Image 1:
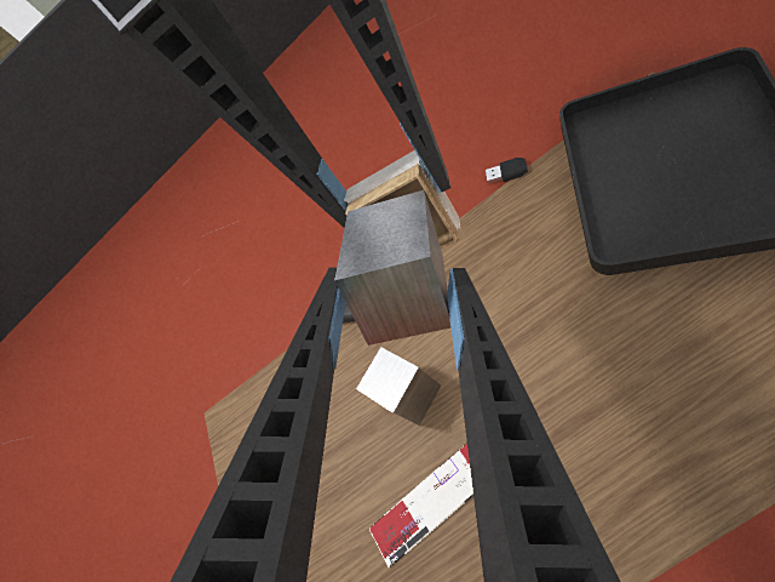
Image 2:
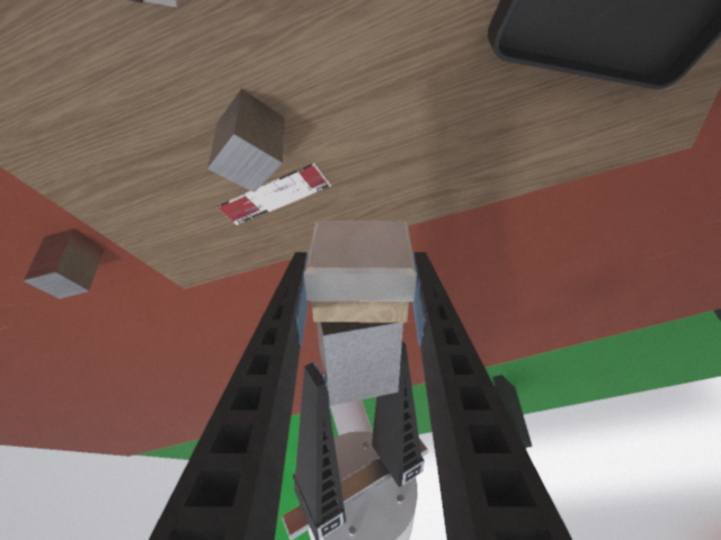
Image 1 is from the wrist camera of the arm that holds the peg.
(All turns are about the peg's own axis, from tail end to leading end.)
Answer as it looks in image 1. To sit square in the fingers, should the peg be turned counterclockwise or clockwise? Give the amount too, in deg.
Clockwise, 17 degrees
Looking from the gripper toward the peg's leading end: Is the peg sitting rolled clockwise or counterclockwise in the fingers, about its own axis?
Counterclockwise
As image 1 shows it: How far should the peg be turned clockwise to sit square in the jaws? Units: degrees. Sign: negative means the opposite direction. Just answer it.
17
